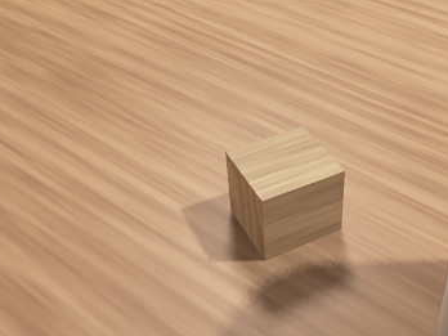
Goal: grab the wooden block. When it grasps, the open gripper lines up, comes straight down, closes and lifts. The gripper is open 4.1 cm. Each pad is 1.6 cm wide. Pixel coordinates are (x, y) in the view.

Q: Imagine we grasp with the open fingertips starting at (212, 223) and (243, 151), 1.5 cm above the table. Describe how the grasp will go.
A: It slips out as the fingers close.
